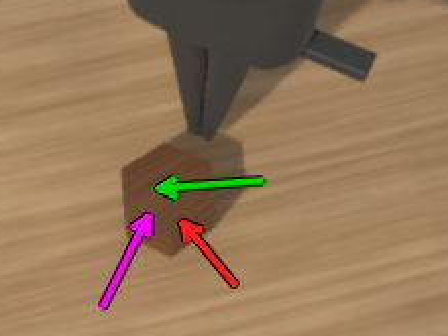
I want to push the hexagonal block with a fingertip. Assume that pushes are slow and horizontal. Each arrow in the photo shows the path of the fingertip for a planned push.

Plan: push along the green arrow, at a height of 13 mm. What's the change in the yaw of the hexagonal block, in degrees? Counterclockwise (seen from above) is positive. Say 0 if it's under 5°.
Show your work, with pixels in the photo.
The push goes from (261, 180) to (158, 188).
In the photo, it goes mostly left.
The center of mass is at (167, 200).
The push's line passes above the center of mass.
Pushing left, above the center of mass, turns it counterclockwise.
Answer: 35
